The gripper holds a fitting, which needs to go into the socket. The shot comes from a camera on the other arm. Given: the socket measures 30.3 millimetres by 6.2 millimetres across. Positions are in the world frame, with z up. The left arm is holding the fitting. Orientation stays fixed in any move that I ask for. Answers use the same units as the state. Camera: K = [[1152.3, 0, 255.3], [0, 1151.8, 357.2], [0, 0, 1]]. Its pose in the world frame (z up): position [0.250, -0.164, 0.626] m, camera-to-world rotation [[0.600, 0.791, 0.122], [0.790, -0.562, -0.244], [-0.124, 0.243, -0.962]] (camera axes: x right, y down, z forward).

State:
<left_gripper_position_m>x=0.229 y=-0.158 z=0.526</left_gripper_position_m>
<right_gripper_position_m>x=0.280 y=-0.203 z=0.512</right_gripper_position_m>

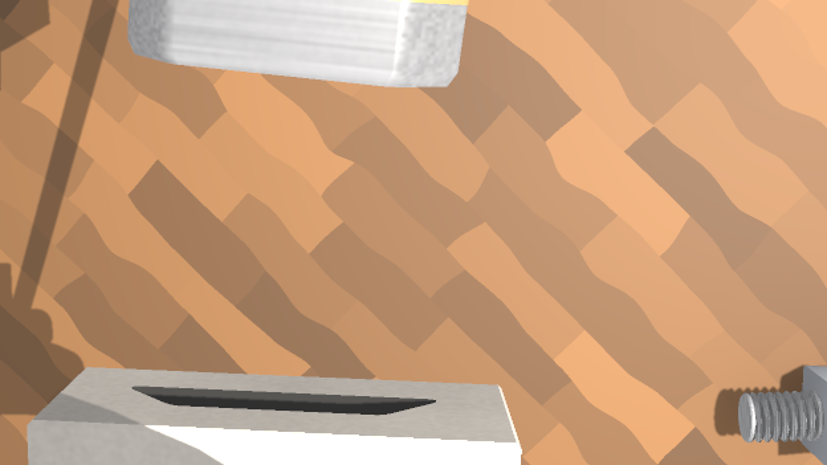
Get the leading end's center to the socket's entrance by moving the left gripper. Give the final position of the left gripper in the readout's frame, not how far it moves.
x=0.253 y=-0.177 z=0.522
